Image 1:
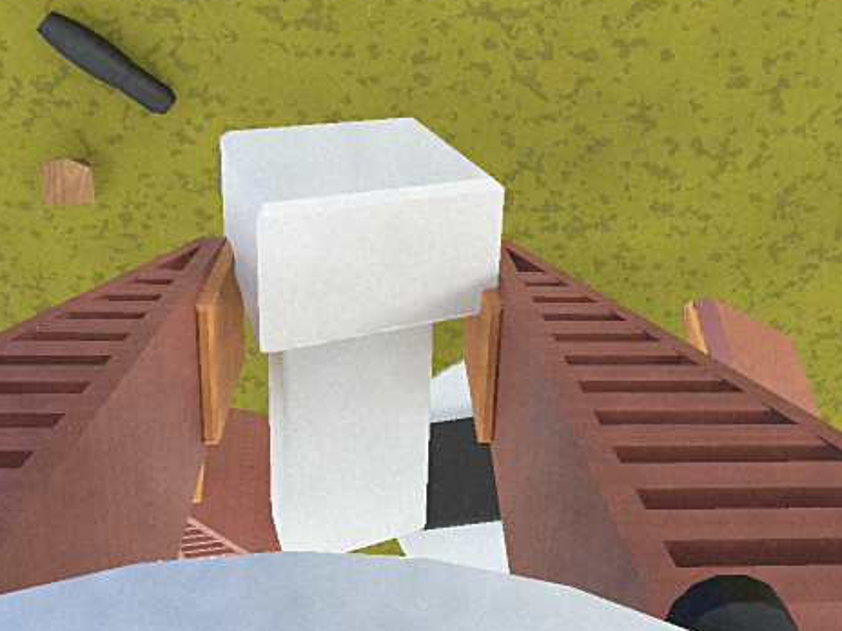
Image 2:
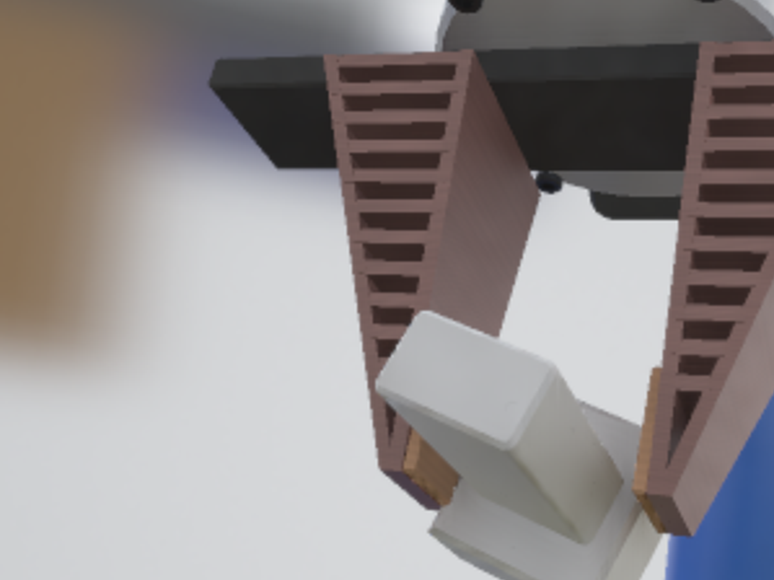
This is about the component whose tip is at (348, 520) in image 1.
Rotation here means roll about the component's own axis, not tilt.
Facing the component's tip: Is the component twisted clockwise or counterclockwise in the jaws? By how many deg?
19° clockwise
